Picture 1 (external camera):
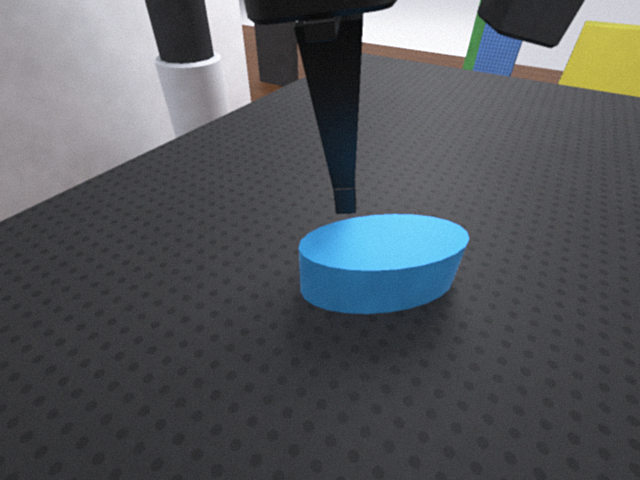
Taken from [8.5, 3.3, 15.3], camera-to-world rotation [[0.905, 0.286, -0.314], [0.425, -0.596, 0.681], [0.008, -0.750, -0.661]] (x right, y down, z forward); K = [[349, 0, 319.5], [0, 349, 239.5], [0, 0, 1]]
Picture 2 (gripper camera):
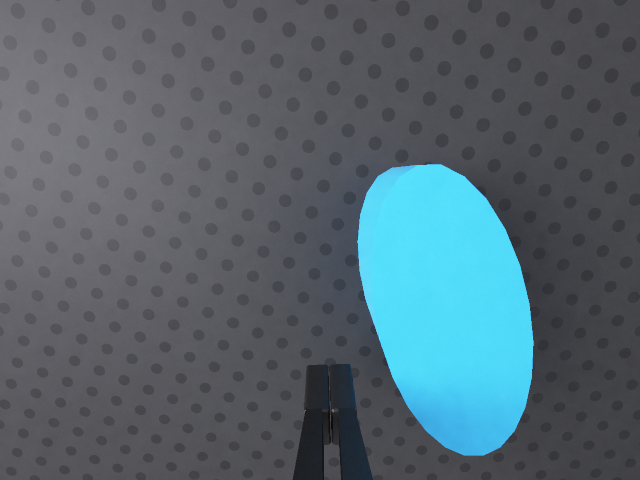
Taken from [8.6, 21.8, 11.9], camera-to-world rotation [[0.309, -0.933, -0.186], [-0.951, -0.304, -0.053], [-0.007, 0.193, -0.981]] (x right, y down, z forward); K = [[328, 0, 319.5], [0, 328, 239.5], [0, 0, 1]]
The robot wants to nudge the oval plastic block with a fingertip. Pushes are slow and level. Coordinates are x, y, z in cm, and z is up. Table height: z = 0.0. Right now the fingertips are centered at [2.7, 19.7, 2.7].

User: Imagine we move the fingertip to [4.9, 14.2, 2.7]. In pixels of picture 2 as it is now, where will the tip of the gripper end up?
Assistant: [518, 367]

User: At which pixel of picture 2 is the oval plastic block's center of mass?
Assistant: [434, 301]

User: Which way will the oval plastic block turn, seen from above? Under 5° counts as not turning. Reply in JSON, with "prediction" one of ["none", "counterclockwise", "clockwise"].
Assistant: {"prediction": "counterclockwise"}

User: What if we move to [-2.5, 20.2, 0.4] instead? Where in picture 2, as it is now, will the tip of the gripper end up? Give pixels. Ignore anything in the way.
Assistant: [277, 449]
